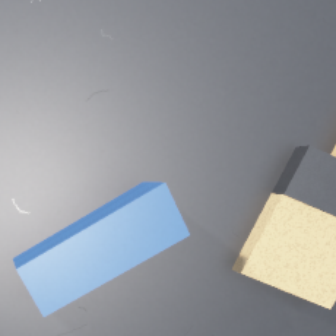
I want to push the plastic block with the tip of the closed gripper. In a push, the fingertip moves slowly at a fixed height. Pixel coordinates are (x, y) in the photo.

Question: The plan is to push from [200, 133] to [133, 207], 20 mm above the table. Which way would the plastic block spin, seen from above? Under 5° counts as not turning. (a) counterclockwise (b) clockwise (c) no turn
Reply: c
